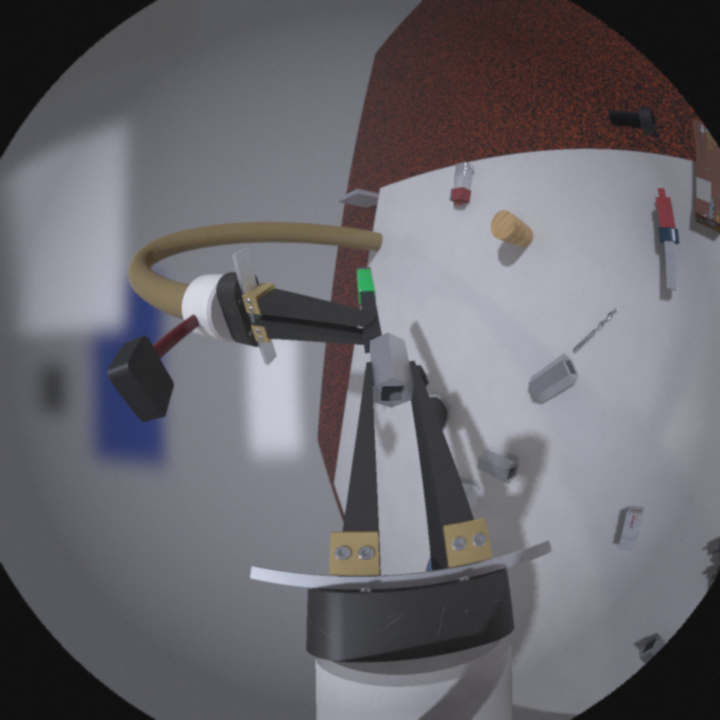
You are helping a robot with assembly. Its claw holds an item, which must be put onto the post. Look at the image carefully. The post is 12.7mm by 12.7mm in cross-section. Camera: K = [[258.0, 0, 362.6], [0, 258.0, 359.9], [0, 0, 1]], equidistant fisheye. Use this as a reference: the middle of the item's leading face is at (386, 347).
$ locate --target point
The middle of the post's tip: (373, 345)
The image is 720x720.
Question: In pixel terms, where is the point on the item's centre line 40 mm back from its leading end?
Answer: (392, 392)
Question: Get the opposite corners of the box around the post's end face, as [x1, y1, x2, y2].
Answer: [363, 337, 382, 353]
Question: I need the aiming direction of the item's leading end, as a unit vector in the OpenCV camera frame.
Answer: [-0.01, -0.67, 0.74]
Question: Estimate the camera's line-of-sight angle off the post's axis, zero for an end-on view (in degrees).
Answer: 36.5 degrees
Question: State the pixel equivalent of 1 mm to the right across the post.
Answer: 1.5
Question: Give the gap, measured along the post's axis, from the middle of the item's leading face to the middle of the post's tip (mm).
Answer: 0.8 mm
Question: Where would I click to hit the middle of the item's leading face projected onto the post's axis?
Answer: (373, 346)
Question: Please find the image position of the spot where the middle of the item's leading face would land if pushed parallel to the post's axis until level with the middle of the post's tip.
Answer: (386, 347)
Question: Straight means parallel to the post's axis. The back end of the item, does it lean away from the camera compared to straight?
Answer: Yes
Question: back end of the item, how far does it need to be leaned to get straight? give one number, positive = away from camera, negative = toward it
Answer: -2.3°
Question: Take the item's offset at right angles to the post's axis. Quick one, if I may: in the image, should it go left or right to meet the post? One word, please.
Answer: left
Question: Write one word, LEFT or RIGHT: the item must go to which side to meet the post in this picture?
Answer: LEFT
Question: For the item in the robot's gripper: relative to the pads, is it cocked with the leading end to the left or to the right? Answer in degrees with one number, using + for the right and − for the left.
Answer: 0.0
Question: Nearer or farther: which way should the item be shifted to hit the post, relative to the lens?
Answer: Nearer
